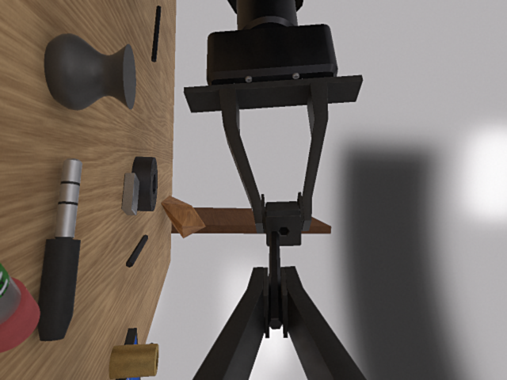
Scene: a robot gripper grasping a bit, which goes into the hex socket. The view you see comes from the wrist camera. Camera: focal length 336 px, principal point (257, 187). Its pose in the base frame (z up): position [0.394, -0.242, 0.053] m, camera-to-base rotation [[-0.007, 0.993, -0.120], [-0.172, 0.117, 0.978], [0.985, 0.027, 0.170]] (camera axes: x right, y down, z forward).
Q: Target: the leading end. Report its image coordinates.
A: (274, 234)
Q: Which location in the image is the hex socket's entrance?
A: (283, 231)
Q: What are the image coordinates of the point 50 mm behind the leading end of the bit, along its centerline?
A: (274, 284)
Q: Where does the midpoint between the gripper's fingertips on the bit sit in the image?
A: (274, 287)
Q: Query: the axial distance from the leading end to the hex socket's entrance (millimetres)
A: 2.7 mm
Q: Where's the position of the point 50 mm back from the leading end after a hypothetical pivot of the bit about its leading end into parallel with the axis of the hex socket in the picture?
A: (276, 288)
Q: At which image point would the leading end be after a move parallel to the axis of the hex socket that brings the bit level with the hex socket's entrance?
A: (274, 232)
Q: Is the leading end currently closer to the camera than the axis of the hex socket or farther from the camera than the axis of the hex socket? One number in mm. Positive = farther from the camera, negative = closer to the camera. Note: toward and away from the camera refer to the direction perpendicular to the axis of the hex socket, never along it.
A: 0.3
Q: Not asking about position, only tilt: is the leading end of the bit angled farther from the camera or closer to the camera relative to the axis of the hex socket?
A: farther
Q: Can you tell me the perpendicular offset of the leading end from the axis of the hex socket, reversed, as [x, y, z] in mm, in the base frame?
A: [-0.7, -1.4, 5.3]
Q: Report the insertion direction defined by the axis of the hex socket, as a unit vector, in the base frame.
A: [-0.44, 0.88, 0.18]
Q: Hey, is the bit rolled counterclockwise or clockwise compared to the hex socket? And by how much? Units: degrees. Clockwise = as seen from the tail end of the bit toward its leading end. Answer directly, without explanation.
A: counterclockwise, 5°
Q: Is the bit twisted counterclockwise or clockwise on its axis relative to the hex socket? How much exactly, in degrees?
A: counterclockwise, 5°
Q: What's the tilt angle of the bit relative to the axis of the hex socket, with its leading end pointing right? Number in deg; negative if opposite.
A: 1
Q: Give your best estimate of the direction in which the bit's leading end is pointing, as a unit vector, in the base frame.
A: [-0.41, 0.89, 0.19]
